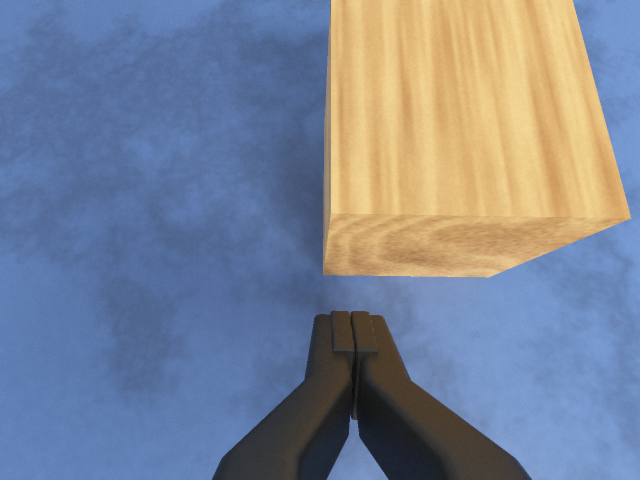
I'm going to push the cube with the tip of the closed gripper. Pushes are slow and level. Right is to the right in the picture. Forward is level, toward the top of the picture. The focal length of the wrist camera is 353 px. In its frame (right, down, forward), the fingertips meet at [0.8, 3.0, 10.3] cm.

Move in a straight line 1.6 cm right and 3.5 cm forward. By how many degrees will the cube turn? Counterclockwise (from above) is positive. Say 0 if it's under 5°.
0

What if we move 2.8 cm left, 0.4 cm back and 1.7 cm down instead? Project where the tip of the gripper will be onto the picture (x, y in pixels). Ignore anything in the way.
[259, 356]

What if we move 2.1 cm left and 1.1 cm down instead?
[277, 344]

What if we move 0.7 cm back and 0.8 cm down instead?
[345, 367]

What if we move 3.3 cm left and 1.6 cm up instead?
[219, 342]

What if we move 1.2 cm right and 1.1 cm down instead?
[382, 344]

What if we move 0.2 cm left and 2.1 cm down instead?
[335, 344]
